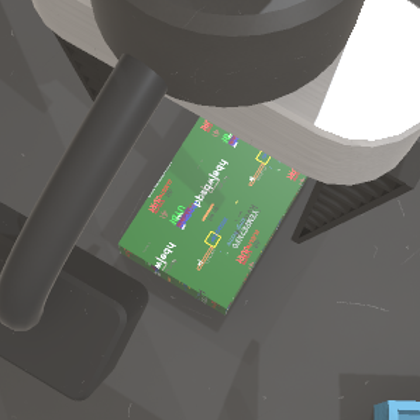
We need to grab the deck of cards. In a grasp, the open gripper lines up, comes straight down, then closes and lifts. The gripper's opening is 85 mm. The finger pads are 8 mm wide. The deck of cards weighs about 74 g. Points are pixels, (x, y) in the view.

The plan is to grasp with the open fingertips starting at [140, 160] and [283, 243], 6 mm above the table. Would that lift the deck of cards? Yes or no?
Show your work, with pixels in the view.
Way in: clear.
The fingers overlap it by 11 mm from their tips.
Width at the pads: 61 mm
Once gripped, the pads press on it head-on.
Weight: about 74 g
Center of mass: [216, 208], 2 mm horizontally from the middle of where it's gripped
The pads can hold that.
Answer: Yes
